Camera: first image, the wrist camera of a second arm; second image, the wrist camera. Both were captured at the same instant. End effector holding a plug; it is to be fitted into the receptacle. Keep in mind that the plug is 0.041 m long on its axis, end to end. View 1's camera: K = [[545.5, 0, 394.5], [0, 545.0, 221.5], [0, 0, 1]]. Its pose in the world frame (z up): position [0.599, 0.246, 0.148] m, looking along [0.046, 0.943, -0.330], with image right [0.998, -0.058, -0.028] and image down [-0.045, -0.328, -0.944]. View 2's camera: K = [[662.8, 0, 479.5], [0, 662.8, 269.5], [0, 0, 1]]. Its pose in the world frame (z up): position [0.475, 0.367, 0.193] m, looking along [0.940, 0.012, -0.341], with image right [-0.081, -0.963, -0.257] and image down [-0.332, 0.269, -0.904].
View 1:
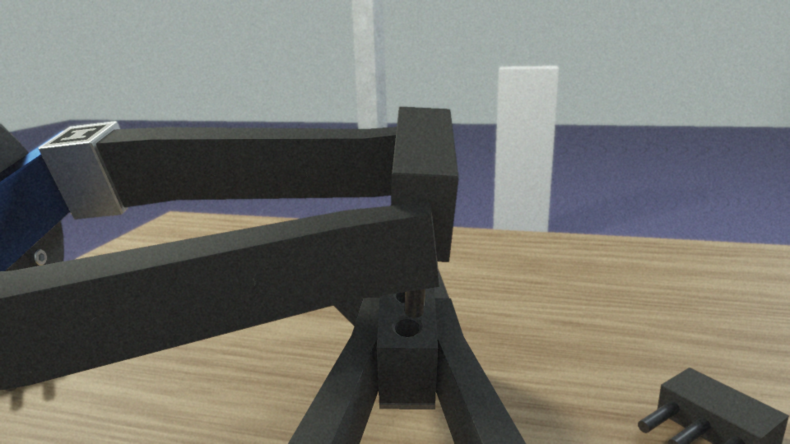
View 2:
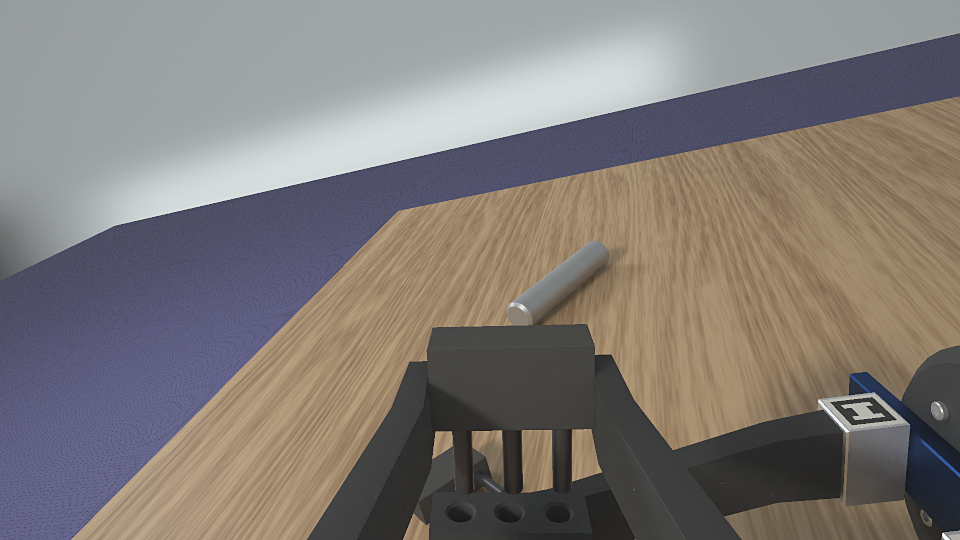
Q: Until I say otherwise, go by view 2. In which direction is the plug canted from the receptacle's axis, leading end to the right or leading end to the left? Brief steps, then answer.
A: Leading end at (513, 488)
30 mm back along its center line: (510, 377)
If it were straight, that would be at (515, 380)
The difference has a component of 5.2 px to the left
At about 4.3 px/mm, that's 5.2 / 4.3 = 1.2 mm
Its rear end leans asin(1.2 / 30) = 2° that way, so its leading end points to the right
So: Right

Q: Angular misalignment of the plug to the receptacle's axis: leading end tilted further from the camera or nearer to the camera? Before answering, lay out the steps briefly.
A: If it were straight, the plug would be seen about 52° from end-on
It's seen about 55° from end-on
Its rear end leans 55 - 52 = 3° further from the camera, so its leading end points nearer to the camera
So: Nearer

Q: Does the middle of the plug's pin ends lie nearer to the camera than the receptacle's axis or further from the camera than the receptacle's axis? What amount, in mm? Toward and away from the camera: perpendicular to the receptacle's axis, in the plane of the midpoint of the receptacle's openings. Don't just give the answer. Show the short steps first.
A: View 2: leading end at (513, 488), receptacle at (509, 511)
View 1: leading end at (414, 280), receptacle at (407, 293)
Let g be the gap along the axis, d the offset away from view 2's camera, and s the offset to the right in view 2
s ≈ 0.8 mm
In view 2 it looks 5.4 mm out along the axis: 0.77 g + 0.63 d = 5.4
In view 1 it looks 1.9 mm across the axis (right is positive): 1.0 d - 0.06 s = 1.9
Solving: g = 5.4 mm, d = 1.9 mm
So: 1.9 mm further

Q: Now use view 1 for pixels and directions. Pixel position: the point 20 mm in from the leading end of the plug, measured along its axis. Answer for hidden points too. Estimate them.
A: (419, 215)

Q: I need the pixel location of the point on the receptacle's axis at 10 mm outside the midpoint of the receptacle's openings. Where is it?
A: (407, 264)

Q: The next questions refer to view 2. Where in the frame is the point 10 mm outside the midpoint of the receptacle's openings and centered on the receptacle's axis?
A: (510, 477)

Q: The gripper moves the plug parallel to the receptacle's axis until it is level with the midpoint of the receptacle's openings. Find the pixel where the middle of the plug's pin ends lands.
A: (512, 506)

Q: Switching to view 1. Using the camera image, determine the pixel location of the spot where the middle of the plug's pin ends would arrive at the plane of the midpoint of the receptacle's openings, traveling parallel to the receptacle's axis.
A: (414, 296)

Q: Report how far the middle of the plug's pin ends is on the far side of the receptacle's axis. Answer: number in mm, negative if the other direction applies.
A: -0.9
